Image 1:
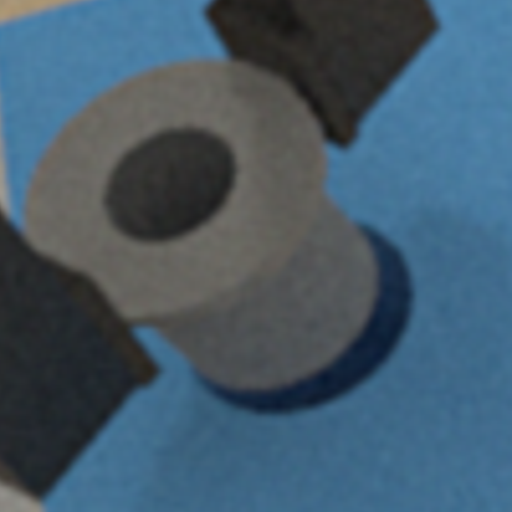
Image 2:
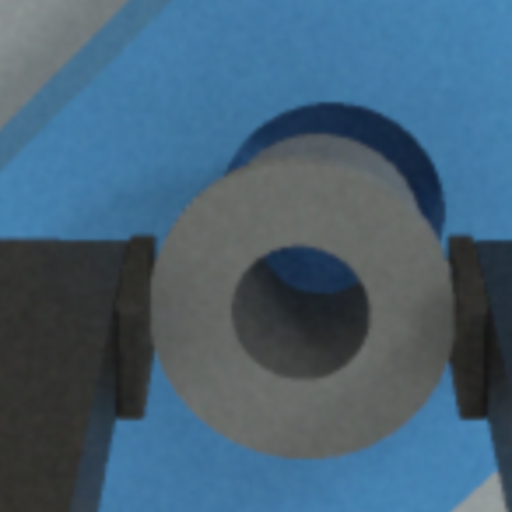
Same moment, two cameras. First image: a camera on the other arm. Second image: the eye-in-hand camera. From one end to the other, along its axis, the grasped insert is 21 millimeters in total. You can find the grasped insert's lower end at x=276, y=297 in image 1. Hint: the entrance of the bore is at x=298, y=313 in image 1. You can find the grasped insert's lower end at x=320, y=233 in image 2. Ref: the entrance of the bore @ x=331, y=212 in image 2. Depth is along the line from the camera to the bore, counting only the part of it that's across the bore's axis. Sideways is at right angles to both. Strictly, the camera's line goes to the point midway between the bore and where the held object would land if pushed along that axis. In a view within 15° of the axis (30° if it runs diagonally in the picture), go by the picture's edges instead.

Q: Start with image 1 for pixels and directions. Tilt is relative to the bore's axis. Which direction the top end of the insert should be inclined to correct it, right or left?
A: It should be inclined to the right.
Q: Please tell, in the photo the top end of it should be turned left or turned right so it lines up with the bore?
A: right
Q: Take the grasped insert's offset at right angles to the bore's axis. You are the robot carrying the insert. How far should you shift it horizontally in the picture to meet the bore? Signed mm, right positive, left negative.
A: +1 mm
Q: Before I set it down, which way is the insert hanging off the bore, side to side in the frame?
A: Left
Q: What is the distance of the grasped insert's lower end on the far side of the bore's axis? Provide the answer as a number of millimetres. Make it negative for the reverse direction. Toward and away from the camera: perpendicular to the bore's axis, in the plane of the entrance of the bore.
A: -1
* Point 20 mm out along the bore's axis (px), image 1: x=215, y=202
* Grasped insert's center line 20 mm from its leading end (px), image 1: x=176, y=190
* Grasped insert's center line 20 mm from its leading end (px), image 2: x=302, y=308
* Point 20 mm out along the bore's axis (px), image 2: x=327, y=290
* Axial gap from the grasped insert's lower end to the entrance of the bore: 5 mm
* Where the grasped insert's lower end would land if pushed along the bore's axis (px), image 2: x=321, y=215
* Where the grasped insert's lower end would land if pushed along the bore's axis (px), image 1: x=295, y=322
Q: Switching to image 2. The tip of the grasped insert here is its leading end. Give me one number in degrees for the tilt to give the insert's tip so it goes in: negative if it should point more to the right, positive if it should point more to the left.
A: +3°
